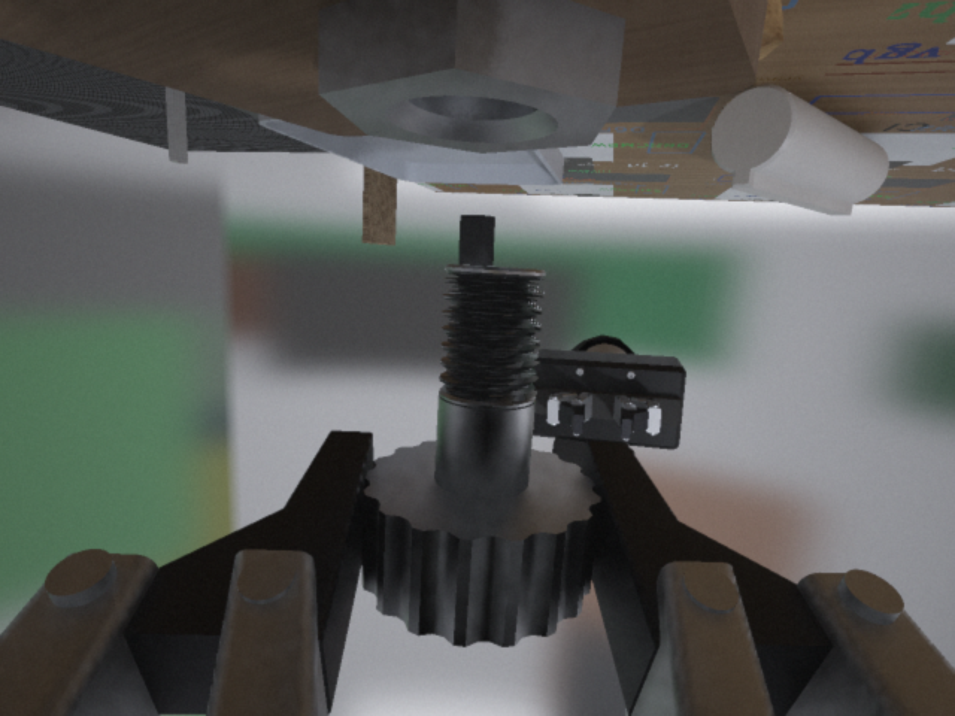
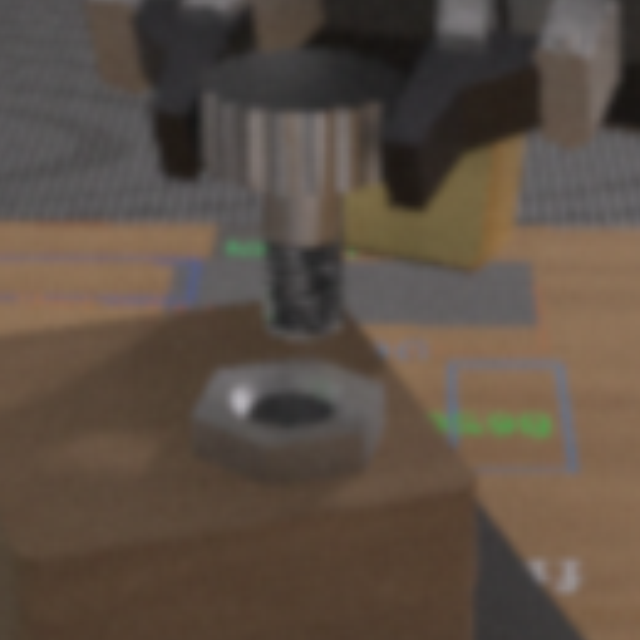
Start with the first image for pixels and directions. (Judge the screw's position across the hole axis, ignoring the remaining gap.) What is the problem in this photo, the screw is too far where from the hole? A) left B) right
B
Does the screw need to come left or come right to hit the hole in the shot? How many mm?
Left, 3.5 mm
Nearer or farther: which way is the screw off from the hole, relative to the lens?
Farther
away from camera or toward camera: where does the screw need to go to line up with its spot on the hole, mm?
toward camera, 3.2 mm
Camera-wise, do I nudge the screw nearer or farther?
nearer
